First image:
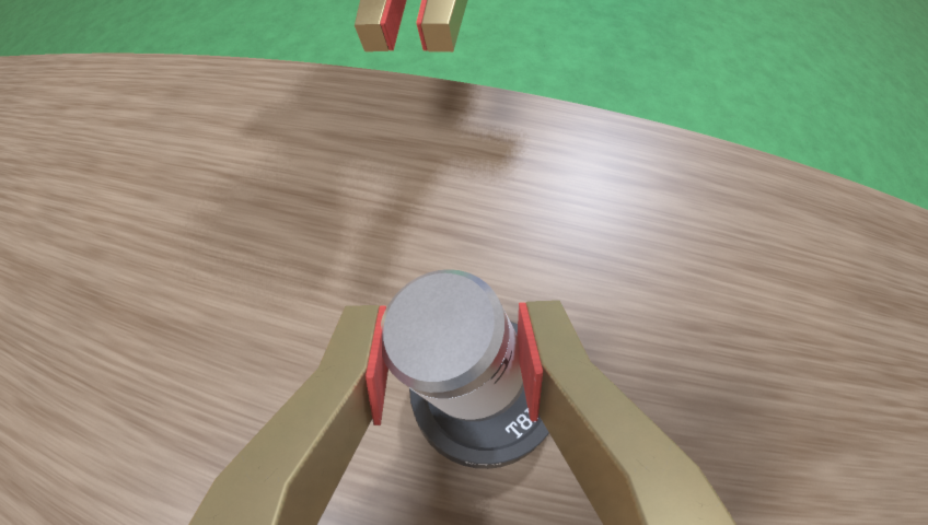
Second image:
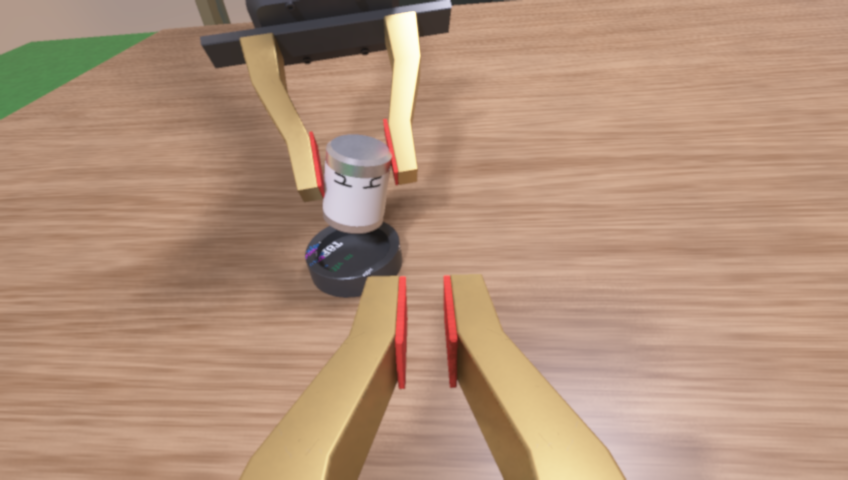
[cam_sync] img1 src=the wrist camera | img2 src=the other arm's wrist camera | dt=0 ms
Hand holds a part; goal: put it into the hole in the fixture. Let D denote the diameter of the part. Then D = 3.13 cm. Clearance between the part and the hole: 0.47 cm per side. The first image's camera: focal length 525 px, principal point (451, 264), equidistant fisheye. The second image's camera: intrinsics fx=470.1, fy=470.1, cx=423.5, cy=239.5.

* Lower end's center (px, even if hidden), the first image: (477, 372)
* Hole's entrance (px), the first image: (486, 387)
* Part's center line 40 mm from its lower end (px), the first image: (438, 327)
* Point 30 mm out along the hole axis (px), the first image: (492, 359)
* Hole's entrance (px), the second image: (352, 245)
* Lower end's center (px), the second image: (353, 218)
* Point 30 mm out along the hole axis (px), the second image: (341, 200)
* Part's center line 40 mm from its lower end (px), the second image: (359, 149)
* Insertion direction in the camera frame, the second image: [0.09, 0.78, 0.63]
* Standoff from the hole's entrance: 17.6 mm
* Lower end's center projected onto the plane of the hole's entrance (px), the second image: (359, 244)
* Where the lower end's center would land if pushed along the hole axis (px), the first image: (475, 387)
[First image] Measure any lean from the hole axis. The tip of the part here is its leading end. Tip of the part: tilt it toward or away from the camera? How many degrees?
Toward, 3°
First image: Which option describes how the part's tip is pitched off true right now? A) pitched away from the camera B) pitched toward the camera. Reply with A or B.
A
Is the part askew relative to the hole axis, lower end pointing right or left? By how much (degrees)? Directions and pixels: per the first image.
Right, 15 degrees
